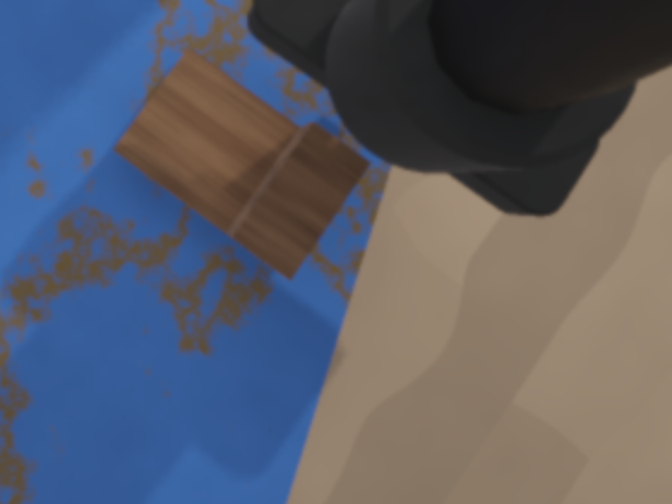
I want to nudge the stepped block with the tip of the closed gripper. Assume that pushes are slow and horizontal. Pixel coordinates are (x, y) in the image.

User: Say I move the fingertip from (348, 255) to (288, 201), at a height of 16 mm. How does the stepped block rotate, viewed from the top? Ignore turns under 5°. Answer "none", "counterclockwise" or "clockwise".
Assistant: none
